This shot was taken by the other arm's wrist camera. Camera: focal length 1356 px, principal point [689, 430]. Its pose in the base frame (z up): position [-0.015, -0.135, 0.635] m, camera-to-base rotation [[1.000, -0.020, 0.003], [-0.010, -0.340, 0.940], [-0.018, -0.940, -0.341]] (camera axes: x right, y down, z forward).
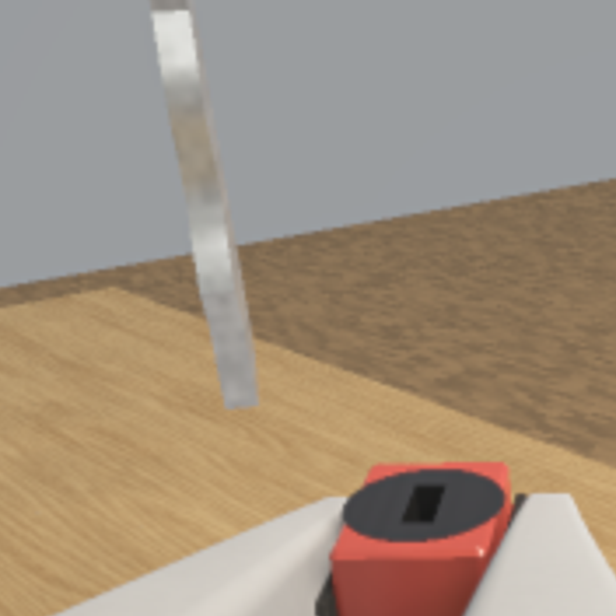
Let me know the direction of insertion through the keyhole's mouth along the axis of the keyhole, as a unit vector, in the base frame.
[0.00, 0.07, -1.00]
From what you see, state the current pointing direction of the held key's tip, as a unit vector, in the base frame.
[0.03, 0.03, -1.00]
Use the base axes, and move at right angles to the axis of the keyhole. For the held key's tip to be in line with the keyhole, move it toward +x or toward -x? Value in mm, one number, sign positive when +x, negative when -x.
11
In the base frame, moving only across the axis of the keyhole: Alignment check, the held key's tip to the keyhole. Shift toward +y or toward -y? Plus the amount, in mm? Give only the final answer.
3 mm +y
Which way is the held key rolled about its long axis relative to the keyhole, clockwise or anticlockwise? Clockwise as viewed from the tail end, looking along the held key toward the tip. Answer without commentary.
Anticlockwise
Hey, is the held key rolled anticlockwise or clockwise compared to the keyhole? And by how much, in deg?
13° anticlockwise
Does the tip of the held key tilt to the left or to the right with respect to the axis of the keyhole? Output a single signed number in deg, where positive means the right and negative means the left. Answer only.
1
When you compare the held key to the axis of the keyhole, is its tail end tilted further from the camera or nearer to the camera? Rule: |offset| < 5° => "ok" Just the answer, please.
ok
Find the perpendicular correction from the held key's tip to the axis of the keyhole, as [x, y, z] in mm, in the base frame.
[11.3, 2.9, 0.2]
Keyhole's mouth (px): [424, 503]
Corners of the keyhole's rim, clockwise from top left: [415, 485], [446, 484], [433, 523], [400, 524]
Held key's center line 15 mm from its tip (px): [204, 190]
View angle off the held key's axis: 71°
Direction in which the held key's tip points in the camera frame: [0.05, 0.93, 0.37]
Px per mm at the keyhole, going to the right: 13.6
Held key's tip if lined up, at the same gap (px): [411, 384]
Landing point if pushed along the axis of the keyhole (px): [262, 525]
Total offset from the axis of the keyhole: 12 mm
